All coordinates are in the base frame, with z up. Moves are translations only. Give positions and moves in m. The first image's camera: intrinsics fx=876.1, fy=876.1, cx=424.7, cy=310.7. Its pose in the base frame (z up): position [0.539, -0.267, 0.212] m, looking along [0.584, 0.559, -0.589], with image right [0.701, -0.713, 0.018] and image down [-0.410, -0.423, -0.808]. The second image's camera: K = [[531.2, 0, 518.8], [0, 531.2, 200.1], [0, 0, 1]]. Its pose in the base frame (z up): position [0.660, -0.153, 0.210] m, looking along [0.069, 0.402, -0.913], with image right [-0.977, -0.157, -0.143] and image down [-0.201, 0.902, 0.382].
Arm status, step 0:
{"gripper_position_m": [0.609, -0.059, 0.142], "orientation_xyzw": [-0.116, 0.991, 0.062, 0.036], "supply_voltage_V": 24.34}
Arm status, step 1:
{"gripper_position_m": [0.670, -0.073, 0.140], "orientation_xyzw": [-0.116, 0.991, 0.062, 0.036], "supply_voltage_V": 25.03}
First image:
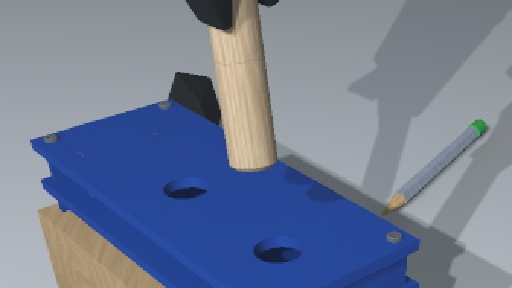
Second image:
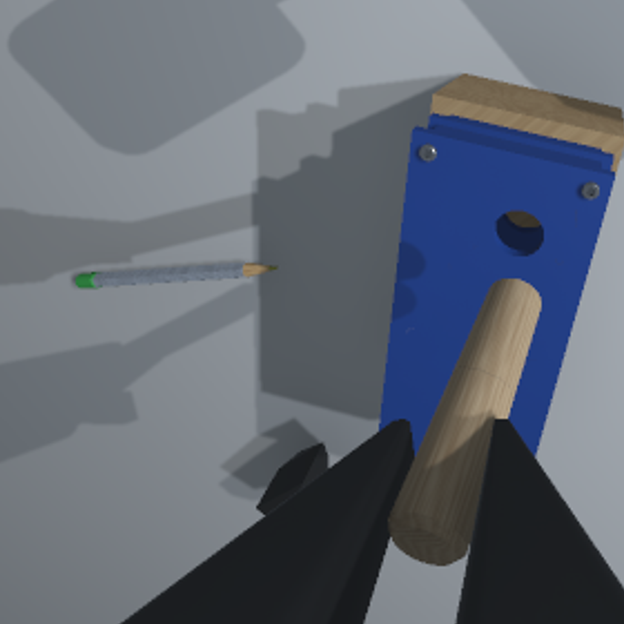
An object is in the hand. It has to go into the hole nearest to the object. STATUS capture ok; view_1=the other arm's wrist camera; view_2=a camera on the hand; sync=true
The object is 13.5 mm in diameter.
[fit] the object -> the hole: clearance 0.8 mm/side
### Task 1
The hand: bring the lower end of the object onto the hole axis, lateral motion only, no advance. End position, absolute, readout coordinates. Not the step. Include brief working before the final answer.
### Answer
Now at [0.670, -0.073, 0.140]
Move by [0.004, -0.003, 0.000]
x: 0.670 + 0.004 = 0.674
y: -0.073 - 0.003 = -0.076
z: 0.140 + 0.000 = 0.140
So: [0.674, -0.076, 0.140]
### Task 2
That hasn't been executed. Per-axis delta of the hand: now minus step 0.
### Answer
[0.061, -0.014, -0.002]
